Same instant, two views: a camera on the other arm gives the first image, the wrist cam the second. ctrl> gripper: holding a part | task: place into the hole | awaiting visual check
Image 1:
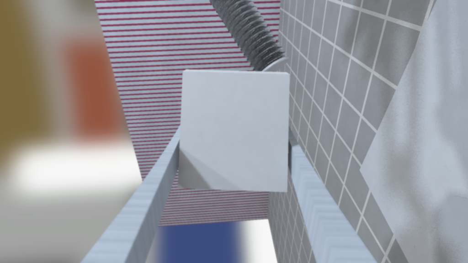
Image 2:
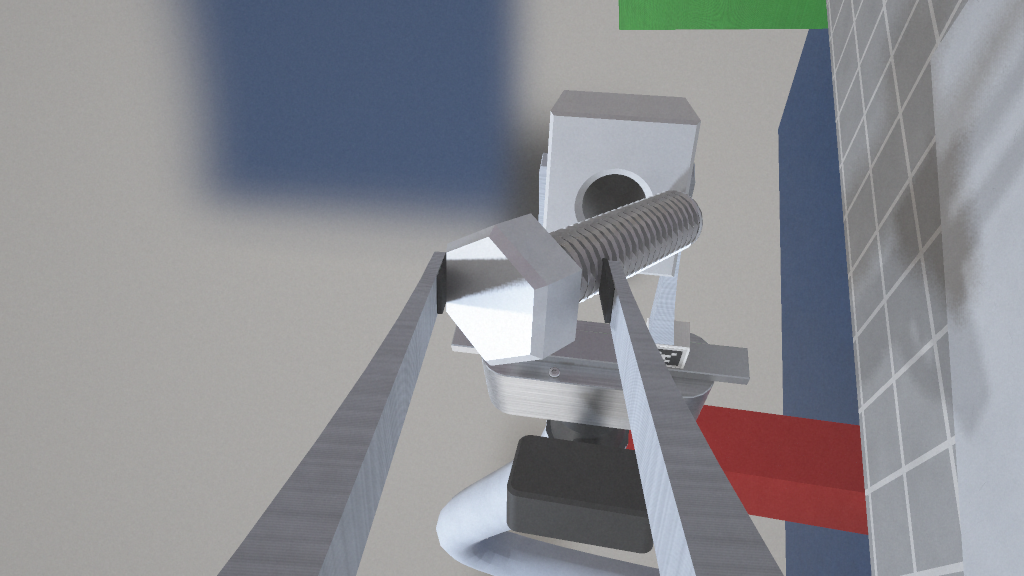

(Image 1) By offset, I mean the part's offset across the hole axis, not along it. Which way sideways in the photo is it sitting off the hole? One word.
right
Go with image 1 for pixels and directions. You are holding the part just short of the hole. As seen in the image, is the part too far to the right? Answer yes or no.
Yes
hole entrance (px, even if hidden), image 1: [236, 82]
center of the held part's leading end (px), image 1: [274, 69]
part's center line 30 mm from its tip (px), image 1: [237, 11]
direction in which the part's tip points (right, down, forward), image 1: [0.52, 0.85, -0.07]
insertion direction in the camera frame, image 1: [-0.03, 1.00, -0.06]
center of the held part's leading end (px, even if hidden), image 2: [675, 219]
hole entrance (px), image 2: [614, 207]
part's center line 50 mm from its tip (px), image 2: [554, 272]
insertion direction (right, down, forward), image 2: [0.16, -0.42, 0.89]
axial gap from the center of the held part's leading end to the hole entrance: 6.3 mm
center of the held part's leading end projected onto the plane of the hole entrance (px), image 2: [673, 211]
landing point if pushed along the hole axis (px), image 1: [273, 83]
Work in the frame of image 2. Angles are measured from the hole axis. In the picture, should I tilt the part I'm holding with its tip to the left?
Yes
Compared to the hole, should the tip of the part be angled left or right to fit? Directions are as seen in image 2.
Left.
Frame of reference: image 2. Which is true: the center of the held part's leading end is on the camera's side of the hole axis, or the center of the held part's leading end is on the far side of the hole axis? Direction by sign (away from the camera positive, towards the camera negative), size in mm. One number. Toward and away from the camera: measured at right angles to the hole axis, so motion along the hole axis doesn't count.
3.5
